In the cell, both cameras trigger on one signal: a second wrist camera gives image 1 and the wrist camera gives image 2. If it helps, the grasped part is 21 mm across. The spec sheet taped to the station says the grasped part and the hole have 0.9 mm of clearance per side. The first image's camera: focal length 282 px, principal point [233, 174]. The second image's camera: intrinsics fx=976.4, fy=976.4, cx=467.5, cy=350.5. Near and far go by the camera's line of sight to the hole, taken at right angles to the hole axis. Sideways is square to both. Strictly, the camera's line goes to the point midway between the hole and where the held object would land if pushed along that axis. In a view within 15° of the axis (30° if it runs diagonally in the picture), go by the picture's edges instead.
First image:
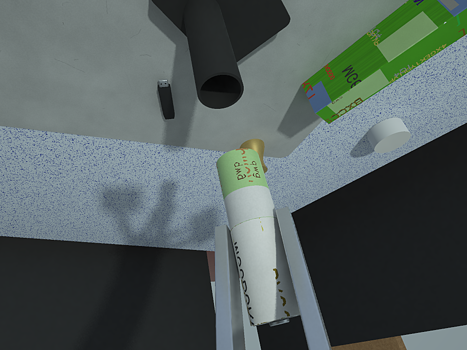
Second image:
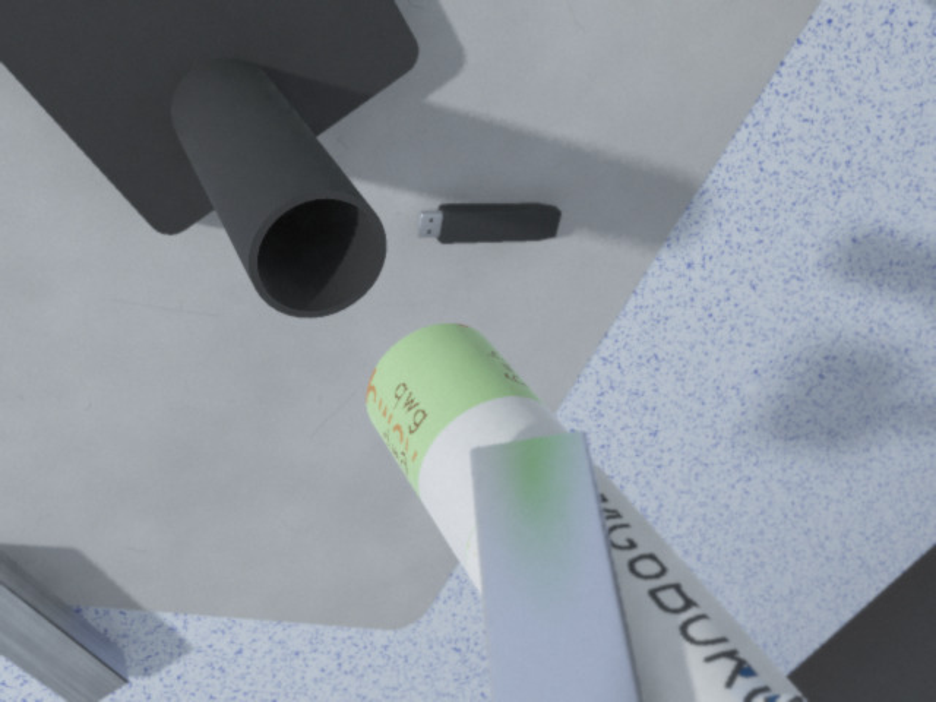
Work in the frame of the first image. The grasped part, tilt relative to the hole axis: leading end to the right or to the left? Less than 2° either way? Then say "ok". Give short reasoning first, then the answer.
Leading end at [237, 160]
50 mm back along its center line: [264, 264]
If it were straight, that would be at [262, 264]
The difference has a component of 2.1 px to the right
At about 2.53 px/mm, that's 2.1 / 2.53 = 0.8 mm
Its tail end leans asin(0.8 / 50) = 1° that way, so its leading end points to the left
Answer: ok

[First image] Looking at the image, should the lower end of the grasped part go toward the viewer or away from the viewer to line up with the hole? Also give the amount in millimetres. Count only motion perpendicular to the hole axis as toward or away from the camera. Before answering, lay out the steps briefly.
The first image: leading end at [237, 160], hole at [220, 91]
The second image: leading end at [431, 383], hole at [319, 256]
Let g be the gap along the axis, d the offset away from the first image's camera, and s the offset to the right in the first image
s ≈ 0.1 mm
In the first image it looks 32.7 mm out along the axis: 0.69 g + 0.73 d = 32.7
In the second image it looks 3.9 mm across the axis (right is positive): 0.92 d + 0.38 s = 3.9
Solving: g = 43.0 mm, d = 4.2 mm
Answer: 4.2 mm toward

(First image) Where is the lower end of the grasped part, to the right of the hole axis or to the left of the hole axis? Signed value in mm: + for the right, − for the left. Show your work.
Leading end at [237, 160], hole at [220, 91]
Gap along the axis ≈ 43.3 mm
Pushed straight in, it lands at [222, 97]
Its miss has a component of 0.2 px to the right
Scale that way ≈ 1.81 px/mm
Offset = 0.2 / 1.81 = 0.1 mm
Answer: 0.1

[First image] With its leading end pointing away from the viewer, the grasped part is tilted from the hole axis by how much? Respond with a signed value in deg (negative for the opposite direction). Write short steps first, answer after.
Leading end at [237, 160]
50 mm back along its center line: [264, 264]
If it were straight, that would be at [262, 264]
The difference has a component of 0.7 px away from the viewer
At about 0.54 px/mm, that's 0.7 / 0.54 = 1.3 mm
Its tail end leans asin(1.3 / 50) = 1° that way, so its leading end points toward the viewer
Answer: -1
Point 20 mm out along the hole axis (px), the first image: [227, 119]
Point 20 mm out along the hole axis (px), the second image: [355, 312]
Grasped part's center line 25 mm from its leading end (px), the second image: [509, 486]
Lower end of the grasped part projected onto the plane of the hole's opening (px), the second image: [341, 251]

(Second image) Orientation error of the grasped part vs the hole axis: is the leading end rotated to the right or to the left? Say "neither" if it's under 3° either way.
neither

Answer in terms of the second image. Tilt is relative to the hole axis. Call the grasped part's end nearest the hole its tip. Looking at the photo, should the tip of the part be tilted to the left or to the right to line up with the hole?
To the right.
